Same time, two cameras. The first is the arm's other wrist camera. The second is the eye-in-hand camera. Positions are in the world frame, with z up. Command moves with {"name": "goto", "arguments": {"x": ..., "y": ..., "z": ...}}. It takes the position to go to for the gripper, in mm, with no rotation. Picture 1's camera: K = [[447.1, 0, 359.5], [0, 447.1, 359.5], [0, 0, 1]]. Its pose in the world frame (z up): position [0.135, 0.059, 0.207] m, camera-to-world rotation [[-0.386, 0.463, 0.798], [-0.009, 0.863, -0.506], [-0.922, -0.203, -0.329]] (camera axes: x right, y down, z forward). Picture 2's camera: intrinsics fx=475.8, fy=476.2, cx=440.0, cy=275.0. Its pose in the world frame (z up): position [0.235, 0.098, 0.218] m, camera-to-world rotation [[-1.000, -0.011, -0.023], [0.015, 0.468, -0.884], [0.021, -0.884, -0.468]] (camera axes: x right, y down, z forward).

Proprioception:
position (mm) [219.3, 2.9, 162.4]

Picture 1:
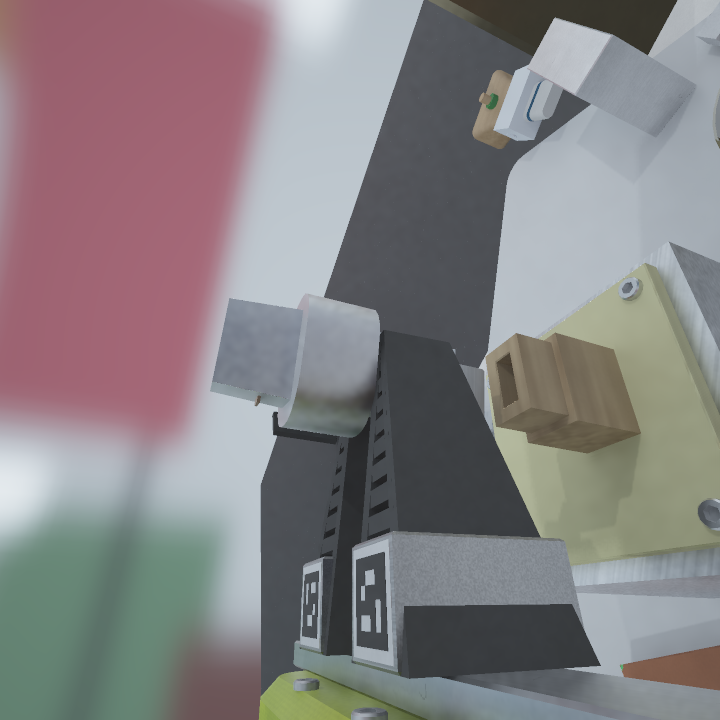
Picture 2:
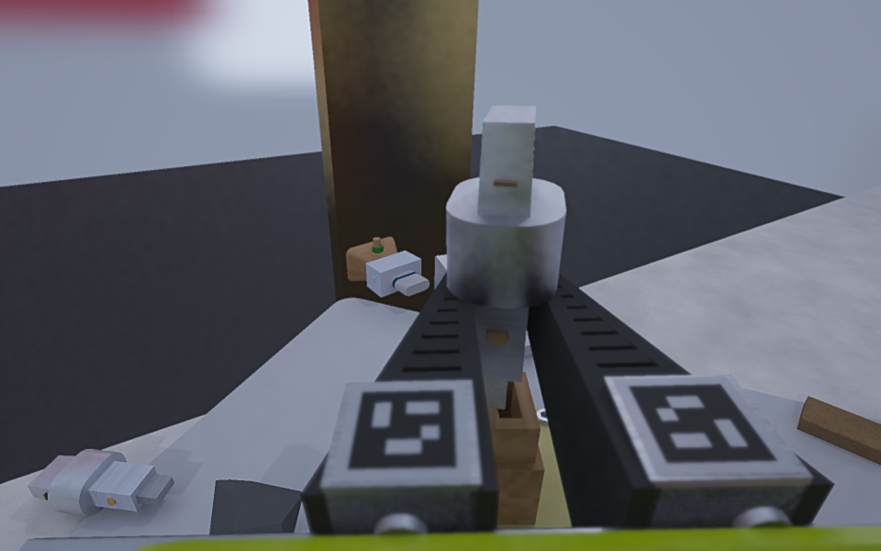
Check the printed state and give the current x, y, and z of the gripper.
[219.3, 2.9, 162.4]
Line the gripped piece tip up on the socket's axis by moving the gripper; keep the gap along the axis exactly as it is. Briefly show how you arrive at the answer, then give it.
Now at [219.3, 2.9, 162.4]
Move by [-3.8, -4.3, 0.0]
x: 219.3 - 3.8 = 215.5
y: 2.9 - 4.3 = -1.4
z: 162.4 + 0.0 = 162.4
Answer: {"name": "goto", "arguments": {"x": 215.5, "y": -1.4, "z": 162.4}}
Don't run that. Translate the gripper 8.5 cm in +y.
{"name": "goto", "arguments": {"x": 219.3, "y": 87.9, "z": 162.4}}
